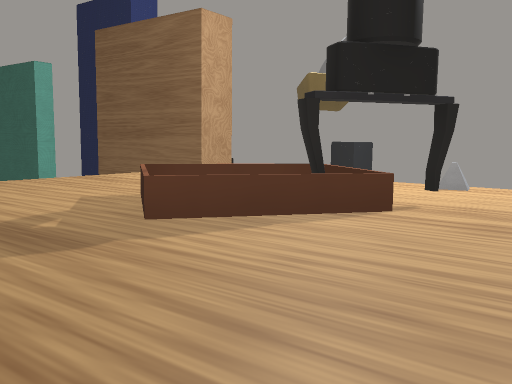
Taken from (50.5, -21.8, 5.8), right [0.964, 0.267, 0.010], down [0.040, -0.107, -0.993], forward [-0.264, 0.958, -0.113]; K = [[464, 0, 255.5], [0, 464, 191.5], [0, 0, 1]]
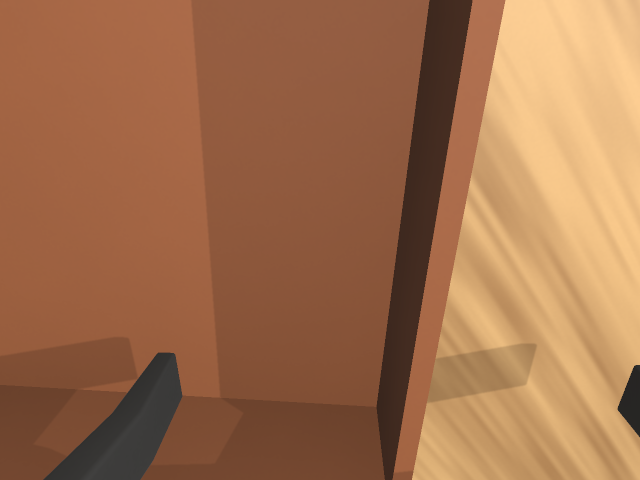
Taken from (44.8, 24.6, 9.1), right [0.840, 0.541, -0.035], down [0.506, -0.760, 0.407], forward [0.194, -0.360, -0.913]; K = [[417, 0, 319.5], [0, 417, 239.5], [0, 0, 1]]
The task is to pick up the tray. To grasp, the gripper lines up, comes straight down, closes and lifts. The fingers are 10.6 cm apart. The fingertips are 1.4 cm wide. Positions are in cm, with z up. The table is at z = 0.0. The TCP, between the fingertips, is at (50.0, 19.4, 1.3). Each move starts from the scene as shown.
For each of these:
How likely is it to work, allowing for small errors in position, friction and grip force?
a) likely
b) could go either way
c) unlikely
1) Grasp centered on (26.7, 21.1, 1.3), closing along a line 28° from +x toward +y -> c
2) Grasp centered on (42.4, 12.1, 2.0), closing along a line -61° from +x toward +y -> a
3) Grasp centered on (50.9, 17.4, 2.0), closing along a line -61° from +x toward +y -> c
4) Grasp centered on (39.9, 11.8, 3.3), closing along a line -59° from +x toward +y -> c
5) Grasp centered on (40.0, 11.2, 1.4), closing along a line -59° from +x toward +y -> a
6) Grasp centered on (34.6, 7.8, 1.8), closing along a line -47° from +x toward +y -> c
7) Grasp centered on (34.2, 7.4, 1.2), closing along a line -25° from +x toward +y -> c
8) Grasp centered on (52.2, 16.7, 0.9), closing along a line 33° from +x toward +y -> c
